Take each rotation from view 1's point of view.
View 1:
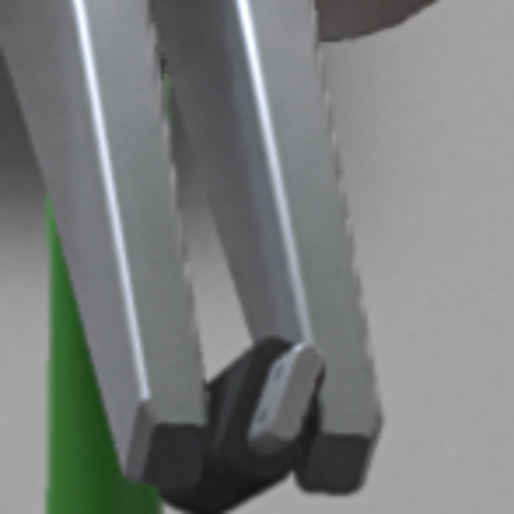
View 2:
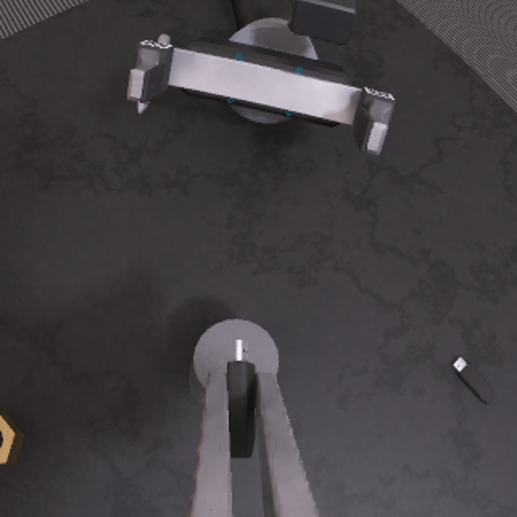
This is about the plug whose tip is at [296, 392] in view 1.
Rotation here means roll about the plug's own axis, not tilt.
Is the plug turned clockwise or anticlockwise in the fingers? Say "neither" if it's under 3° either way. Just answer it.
clockwise
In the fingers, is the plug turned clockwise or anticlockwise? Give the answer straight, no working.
clockwise
